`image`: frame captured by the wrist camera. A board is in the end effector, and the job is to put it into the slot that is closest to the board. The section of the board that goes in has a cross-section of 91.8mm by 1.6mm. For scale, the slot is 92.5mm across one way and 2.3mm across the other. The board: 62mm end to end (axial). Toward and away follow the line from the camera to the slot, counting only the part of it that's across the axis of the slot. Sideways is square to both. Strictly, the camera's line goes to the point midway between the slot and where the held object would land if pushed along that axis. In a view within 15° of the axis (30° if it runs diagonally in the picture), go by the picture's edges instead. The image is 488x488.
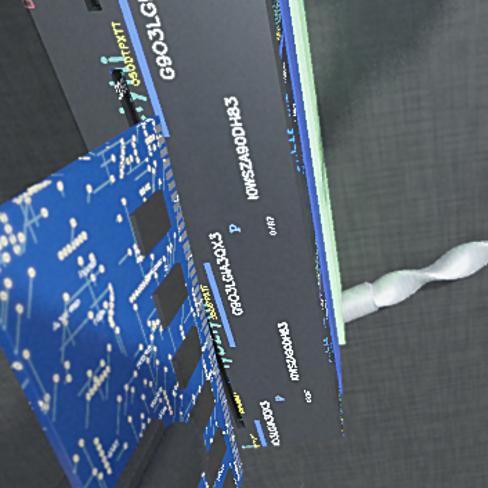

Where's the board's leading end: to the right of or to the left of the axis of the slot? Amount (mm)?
right, 4.7 mm

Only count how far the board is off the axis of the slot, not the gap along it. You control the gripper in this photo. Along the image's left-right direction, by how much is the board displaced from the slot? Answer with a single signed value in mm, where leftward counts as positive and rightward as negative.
-4.7 mm

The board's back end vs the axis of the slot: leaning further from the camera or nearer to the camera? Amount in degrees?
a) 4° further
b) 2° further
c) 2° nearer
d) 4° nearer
d

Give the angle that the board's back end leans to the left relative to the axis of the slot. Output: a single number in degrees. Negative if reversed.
9

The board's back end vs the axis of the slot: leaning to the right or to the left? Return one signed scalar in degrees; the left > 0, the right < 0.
9

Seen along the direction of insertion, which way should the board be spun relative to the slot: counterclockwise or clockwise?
It should be spun counterclockwise.

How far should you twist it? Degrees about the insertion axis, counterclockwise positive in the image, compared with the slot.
+3

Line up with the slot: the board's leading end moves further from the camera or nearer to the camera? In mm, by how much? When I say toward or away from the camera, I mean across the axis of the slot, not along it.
nearer, 5.2 mm

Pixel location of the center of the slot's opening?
(194, 293)

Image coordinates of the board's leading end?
(207, 333)

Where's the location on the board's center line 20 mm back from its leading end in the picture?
(182, 380)

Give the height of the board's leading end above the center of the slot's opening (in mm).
7.1 mm

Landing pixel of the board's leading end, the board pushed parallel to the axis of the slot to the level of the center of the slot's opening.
(210, 316)
